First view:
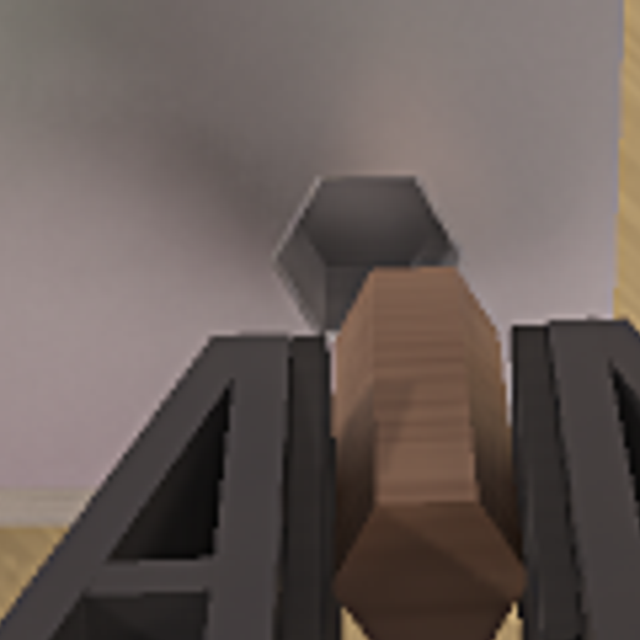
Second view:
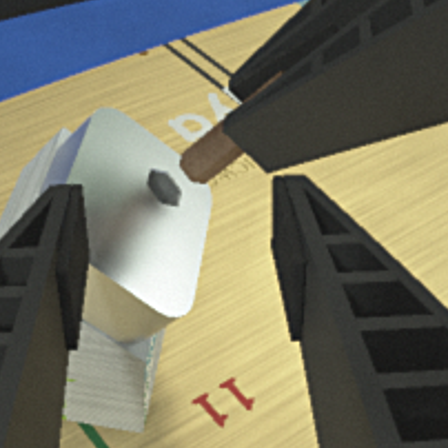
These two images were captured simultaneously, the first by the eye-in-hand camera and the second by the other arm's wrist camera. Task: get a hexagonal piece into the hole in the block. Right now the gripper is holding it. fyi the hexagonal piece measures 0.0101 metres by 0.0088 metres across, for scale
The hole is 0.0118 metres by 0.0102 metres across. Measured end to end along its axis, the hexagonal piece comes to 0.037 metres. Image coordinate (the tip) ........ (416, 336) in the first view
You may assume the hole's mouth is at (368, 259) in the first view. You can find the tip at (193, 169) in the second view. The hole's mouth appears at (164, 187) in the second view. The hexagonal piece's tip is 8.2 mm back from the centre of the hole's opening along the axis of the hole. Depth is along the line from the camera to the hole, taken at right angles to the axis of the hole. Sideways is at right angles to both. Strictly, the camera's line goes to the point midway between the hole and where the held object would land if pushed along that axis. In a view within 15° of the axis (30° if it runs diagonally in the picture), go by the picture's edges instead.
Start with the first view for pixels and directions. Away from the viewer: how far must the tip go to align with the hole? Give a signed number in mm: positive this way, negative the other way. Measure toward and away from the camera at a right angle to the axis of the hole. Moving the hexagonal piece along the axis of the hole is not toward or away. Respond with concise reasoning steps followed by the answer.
The first view: tip at (416, 336), hole at (368, 259)
The second view: tip at (193, 169), hole at (164, 187)
Let g be the gap along the axis, d the offset away from the first view's camera, and s the offset to the right in the first view
s ≈ 2.8 mm
In the first view it looks 4.7 mm out along the axis: 0.31 g + 0.95 d - 0.02 s = 4.7
In the second view it looks 8.7 mm out along the axis: 0.81 g + 0.25 d + 0.53 s = 8.7
Solving: g = 8.2 mm, d = 2.3 mm
So: -2.3

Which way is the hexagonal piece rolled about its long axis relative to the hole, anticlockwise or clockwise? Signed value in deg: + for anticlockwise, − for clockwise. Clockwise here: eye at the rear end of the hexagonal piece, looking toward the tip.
3

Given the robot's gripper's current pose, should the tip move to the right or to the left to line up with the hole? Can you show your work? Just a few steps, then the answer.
Tip at (416, 336), hole at (368, 259)
Gap along the axis ≈ 8.2 mm
Pushed straight in, it lands at (414, 293)
Its miss has a component of 44.3 px to the right
Scale that way ≈ 15.65 px/mm
Offset = 44.3 / 15.65 = 2.8 mm
So: Left

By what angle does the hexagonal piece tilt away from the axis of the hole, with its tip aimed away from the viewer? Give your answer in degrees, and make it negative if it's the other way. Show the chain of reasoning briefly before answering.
If it were straight, the hexagonal piece would be seen about 19° from end-on
It's seen about 19° from end-on
Its rear end leans 19 - 19 = 0°
So: 0
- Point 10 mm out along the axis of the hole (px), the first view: (369, 311)
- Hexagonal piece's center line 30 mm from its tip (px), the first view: (427, 527)
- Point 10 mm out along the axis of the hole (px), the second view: (189, 167)
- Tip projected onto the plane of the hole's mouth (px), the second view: (173, 185)
